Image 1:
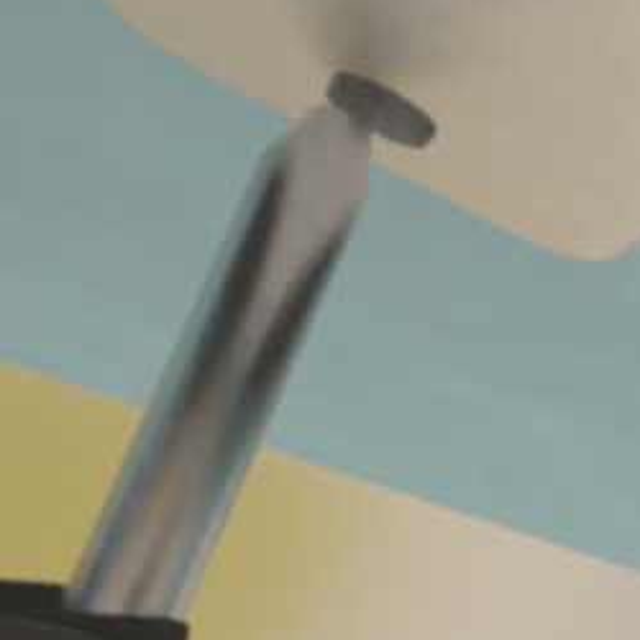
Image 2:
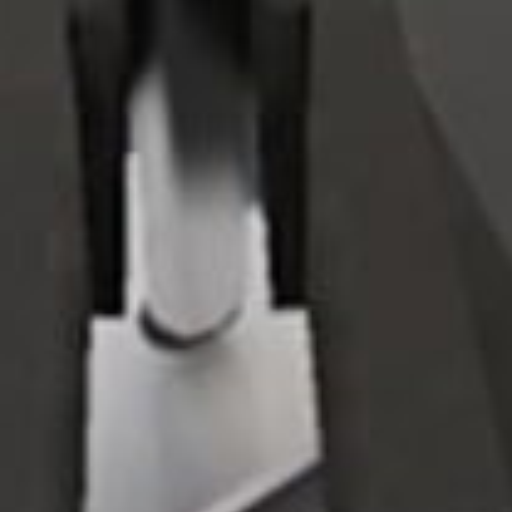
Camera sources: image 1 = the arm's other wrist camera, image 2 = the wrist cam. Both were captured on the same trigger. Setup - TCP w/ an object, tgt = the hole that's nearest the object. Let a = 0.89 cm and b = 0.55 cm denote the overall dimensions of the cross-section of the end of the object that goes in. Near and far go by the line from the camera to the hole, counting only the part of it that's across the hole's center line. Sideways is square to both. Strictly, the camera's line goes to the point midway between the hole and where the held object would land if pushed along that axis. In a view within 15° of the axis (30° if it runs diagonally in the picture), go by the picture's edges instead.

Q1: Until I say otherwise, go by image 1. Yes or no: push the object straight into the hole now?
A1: No. Roll the object 12° anticlockwise, as seen from its tail end. Shift the object 2 mm to the right. Then push it straight in.
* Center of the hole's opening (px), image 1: (381, 111)
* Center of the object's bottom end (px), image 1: (338, 122)
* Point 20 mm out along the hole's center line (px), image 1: (266, 372)
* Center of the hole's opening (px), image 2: (189, 310)
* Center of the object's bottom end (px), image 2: (198, 316)
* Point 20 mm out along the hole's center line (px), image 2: (183, 192)
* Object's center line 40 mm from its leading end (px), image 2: (189, 40)
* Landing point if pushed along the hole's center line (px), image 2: (199, 327)
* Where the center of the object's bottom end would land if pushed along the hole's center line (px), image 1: (351, 93)
